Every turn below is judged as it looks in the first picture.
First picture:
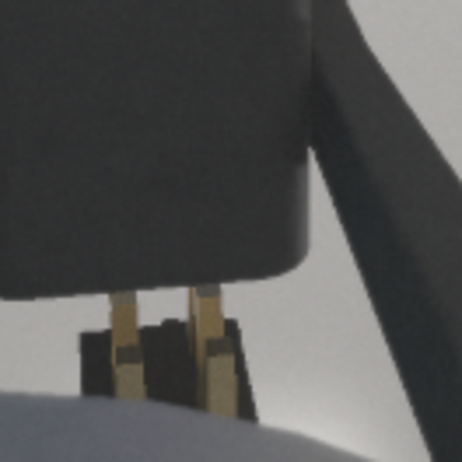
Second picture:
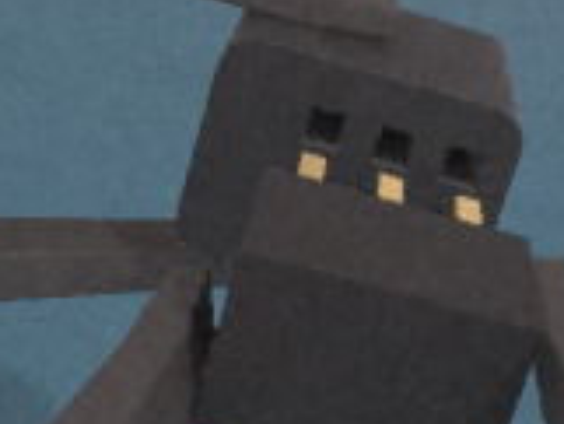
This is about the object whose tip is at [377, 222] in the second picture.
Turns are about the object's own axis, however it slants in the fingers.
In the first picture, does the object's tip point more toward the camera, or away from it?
Toward
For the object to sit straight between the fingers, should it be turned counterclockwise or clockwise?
Clockwise
